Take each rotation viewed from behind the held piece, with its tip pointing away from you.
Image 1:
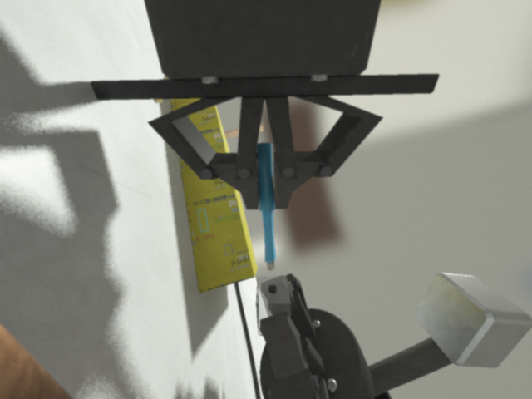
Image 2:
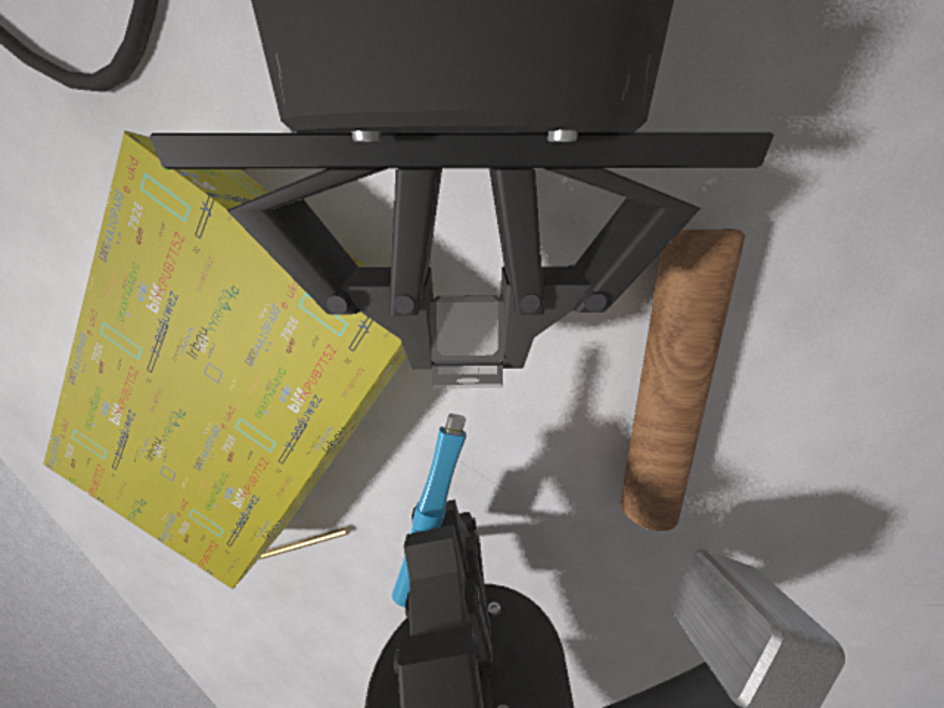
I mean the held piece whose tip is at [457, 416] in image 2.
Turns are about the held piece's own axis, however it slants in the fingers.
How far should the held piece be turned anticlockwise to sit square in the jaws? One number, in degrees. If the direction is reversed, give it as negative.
13

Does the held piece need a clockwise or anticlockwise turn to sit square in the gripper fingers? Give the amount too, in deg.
Anticlockwise, 13°
